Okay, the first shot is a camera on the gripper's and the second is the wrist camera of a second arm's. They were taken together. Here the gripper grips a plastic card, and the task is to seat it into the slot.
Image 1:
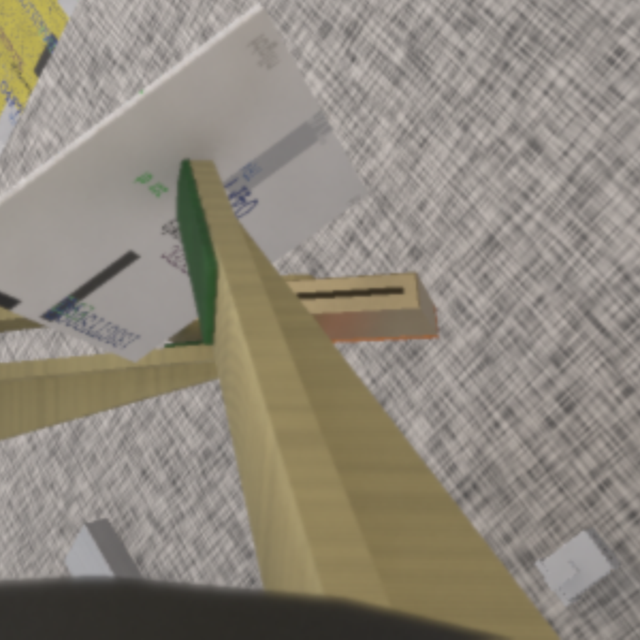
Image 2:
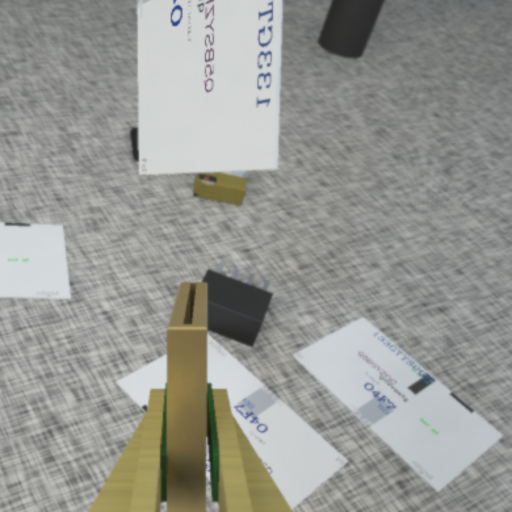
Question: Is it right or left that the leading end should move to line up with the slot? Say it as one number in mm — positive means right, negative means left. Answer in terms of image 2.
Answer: -1.2
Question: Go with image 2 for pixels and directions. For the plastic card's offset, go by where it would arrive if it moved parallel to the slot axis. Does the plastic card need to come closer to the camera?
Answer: Yes.
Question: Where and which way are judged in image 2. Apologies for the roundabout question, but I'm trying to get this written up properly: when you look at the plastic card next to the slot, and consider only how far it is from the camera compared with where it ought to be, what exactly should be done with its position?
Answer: Move it closer to the camera
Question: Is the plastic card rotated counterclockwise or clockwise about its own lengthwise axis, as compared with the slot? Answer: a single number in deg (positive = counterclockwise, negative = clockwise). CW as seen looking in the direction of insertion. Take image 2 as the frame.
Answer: 32
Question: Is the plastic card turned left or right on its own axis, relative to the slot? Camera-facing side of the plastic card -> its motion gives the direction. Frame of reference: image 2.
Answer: Right
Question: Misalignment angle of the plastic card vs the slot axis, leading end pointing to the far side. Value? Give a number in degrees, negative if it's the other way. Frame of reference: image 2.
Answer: 0
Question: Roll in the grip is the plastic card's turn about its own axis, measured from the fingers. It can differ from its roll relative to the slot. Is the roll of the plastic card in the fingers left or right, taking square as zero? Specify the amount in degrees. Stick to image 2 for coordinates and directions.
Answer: 32° right
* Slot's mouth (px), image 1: (269, 298)
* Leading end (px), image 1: (249, 277)
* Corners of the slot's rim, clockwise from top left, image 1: (148, 301), (399, 286), (400, 294), (148, 309)
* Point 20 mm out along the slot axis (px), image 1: (246, 279)
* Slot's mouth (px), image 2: (191, 300)
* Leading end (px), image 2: (197, 173)
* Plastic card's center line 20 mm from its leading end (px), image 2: (198, 73)
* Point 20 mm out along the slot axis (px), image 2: (191, 206)
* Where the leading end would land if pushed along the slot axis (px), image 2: (196, 298)
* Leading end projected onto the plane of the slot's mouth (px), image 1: (280, 303)
